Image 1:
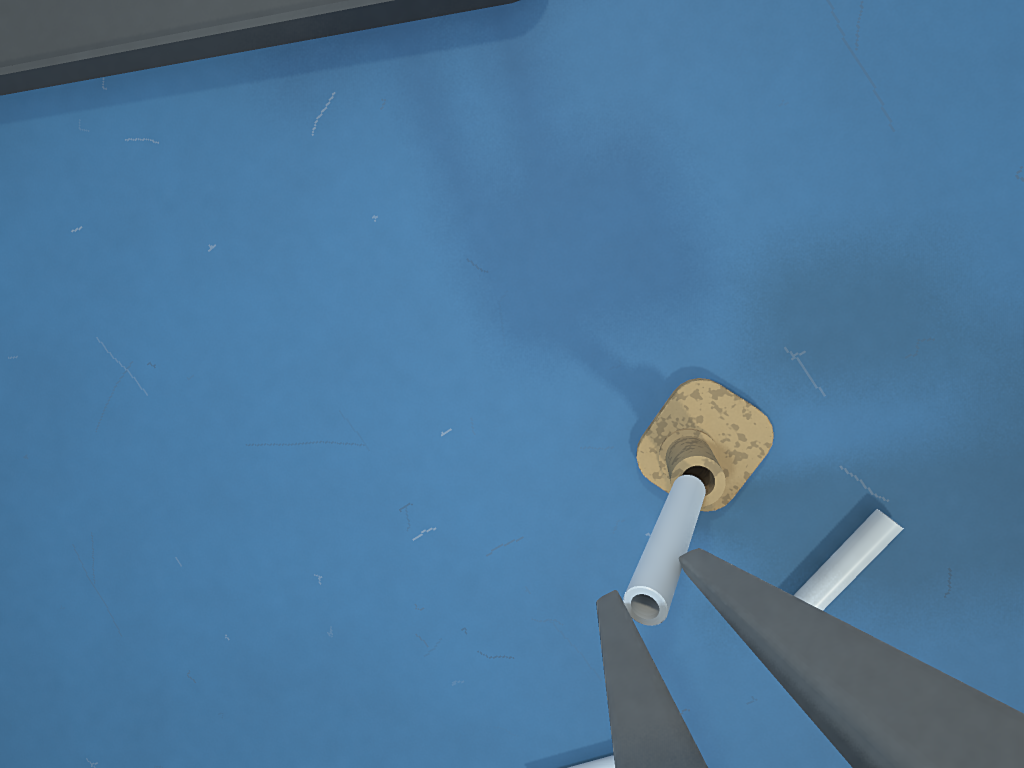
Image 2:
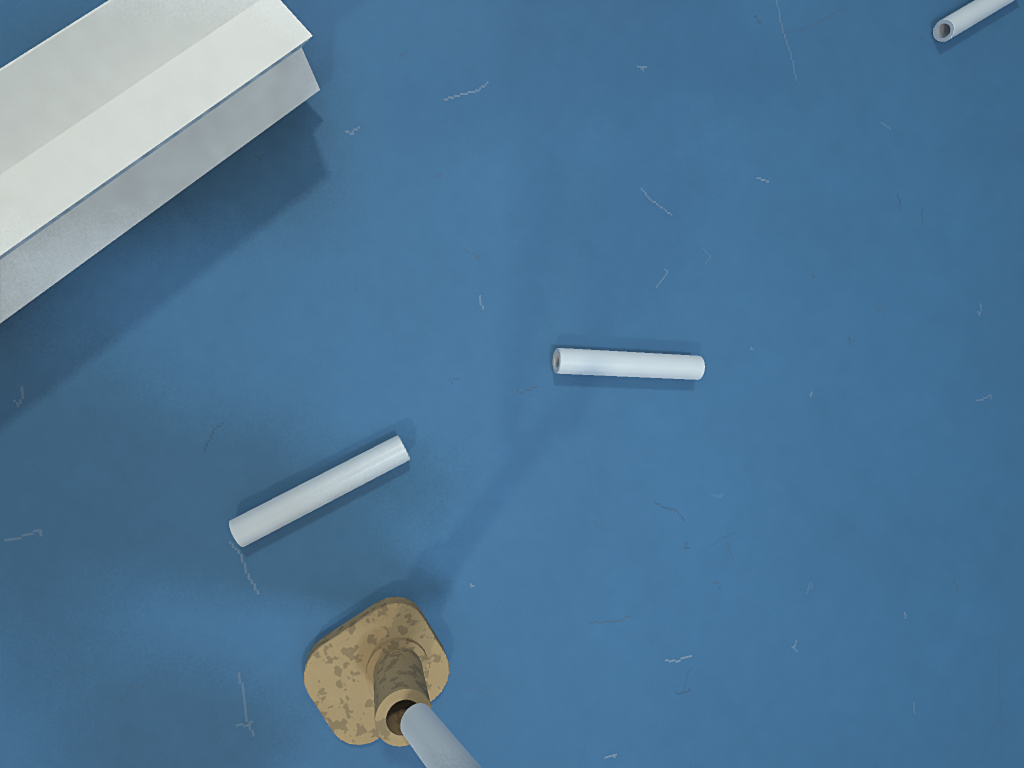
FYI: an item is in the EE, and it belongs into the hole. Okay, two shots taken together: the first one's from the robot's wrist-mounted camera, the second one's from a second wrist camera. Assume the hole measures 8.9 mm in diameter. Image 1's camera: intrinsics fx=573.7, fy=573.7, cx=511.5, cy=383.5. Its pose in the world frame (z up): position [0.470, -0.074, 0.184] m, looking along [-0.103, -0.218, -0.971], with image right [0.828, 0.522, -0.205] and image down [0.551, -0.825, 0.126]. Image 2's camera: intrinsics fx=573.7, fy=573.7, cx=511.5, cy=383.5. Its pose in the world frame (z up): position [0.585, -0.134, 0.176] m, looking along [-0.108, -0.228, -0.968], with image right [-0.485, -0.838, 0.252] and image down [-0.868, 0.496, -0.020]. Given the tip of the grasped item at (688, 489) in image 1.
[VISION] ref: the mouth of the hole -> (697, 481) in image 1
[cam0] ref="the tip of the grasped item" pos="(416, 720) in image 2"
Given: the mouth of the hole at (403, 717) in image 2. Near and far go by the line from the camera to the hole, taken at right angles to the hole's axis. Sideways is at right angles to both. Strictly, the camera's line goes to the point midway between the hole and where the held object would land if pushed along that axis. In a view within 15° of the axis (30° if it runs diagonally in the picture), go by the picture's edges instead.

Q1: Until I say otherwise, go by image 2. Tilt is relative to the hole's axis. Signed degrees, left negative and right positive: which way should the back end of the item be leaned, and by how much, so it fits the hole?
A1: -16°
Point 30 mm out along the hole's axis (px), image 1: (712, 521)
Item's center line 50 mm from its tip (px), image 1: (647, 600)
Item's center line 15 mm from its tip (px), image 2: (440, 751)
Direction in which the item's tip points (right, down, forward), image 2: [-0.51, 0.04, 0.86]
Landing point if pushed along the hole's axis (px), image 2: (415, 715)
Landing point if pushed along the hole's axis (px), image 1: (688, 486)
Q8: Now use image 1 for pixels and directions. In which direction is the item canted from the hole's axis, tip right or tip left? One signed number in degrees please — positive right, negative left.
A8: 16
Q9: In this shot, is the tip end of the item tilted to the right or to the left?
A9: It's tilted to the right.
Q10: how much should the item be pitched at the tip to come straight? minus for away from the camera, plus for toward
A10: -4°
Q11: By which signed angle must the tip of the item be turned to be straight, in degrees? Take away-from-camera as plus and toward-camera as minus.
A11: +4°
